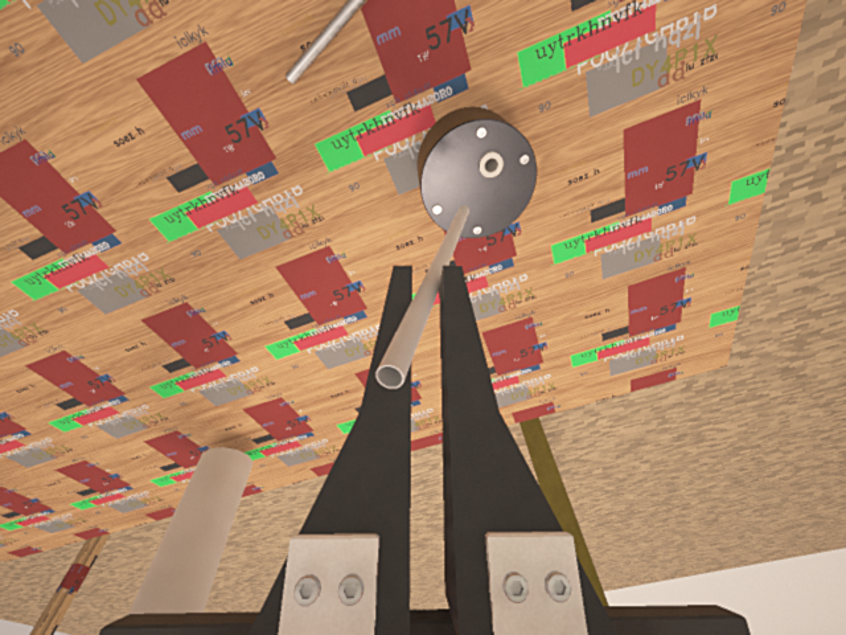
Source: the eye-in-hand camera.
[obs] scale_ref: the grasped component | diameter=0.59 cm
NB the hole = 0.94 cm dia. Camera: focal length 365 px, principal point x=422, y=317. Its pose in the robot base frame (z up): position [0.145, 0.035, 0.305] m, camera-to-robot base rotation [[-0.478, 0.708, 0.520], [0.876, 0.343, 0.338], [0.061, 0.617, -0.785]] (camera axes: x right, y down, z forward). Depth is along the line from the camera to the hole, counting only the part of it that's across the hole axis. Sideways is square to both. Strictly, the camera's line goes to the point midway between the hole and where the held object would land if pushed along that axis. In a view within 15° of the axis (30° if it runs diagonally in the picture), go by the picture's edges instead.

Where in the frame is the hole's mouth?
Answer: x=491, y=165
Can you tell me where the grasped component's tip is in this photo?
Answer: x=463, y=210
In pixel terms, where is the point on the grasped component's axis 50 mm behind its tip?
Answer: x=452, y=235
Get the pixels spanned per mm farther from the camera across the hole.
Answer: 1.4
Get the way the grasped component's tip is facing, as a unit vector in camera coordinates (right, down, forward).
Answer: [0.19, -0.47, 0.86]
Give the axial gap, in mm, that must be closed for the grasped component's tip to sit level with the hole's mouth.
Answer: Can't tell exactly at this size: about 37 to 65 mm. A closer look would settle it.
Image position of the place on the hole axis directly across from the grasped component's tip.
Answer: x=513, y=196
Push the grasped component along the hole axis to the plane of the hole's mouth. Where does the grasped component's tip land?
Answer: x=451, y=177
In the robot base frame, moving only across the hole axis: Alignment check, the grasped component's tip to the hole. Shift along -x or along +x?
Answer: -x
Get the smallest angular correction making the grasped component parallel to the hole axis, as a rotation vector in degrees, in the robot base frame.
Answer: [-17, 1, 0]
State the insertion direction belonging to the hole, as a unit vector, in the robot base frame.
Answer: [0.00, 0.00, -1.00]
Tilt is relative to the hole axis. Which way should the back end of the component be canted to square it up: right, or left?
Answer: It should be canted right.
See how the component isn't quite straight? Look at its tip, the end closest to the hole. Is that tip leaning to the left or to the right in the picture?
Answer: Right
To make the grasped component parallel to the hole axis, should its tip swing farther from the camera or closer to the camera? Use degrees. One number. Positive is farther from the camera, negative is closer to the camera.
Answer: -16
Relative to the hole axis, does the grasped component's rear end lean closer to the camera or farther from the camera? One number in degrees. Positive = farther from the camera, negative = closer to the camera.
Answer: -16
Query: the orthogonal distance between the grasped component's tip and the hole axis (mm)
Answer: 28 mm
